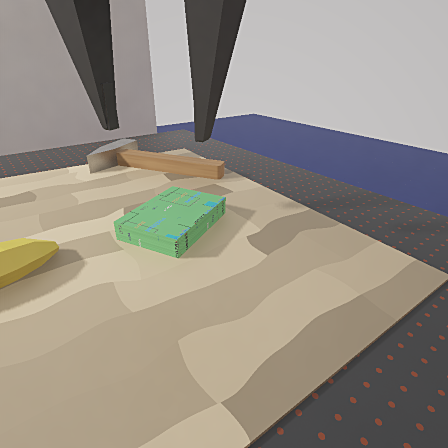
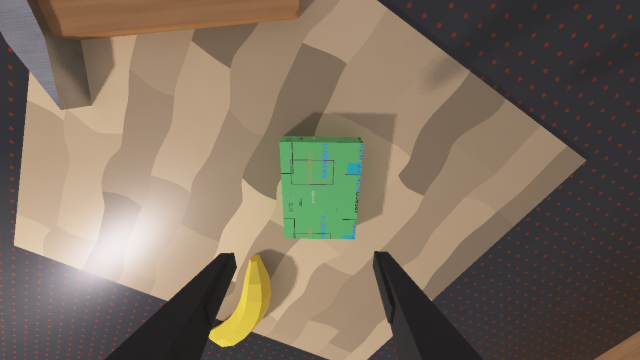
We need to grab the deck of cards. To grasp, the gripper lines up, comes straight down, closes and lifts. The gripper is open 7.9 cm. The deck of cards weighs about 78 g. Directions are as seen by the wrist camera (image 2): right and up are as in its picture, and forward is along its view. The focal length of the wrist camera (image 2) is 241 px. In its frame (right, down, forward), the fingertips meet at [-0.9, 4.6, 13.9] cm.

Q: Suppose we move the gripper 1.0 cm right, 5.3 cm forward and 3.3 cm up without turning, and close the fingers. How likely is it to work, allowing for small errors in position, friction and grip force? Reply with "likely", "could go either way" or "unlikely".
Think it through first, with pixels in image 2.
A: Open fingertips: [271, 195] and [370, 194]
Their height above the table: 2.2 cm
Way in: clear.
Between the pads: nothing. They close 0.5 cm short of it.
Answer: unlikely

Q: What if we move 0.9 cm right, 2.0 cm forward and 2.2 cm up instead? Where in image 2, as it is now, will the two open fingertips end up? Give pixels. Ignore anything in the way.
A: [260, 216] and [380, 215]

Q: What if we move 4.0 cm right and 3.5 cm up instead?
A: [305, 199] and [442, 198]

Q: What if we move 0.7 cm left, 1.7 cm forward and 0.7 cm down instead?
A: [234, 261] and [356, 260]

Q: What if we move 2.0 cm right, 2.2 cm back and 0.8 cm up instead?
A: [261, 258] and [424, 256]
